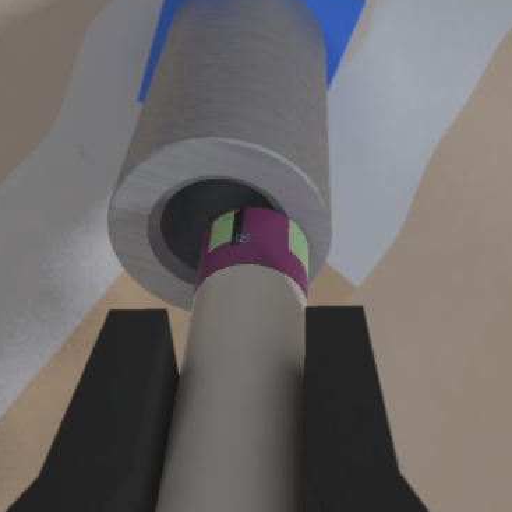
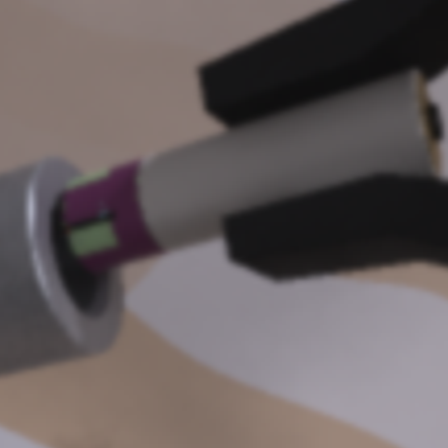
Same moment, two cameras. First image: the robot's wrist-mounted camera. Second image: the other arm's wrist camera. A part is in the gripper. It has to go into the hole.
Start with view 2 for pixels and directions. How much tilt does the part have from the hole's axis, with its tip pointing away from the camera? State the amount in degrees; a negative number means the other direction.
1

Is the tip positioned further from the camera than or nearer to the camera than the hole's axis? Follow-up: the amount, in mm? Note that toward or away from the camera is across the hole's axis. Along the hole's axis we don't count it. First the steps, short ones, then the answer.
View 2: tip at (84, 227), hole at (81, 255)
View 1: tip at (255, 249), hole at (220, 236)
Let g be the gap along the axis, d the offset away from view 2's camera, and s the offset downward in view 2
s ≈ -3.9 mm
In view 2 it looks 1.5 mm out along the axis: 0.92 g + 0.4 d + 0.01 s = 1.5
In view 1 it looks 5.0 mm across the axis (right is positive): 0.46 d - 0.89 s = 5.0
Solving: g = 0.2 mm, d = 3.3 mm
=> Further, 3.3 mm
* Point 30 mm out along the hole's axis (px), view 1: (195, 409)
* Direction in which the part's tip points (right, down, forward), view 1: [-0.01, -0.61, 0.80]
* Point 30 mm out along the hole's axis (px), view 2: (277, 200)
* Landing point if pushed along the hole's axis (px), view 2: (82, 227)
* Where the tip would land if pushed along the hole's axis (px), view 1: (255, 248)

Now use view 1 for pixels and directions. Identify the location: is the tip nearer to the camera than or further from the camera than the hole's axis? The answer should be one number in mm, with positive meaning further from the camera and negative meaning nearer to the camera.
1.3

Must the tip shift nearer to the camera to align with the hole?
Yes
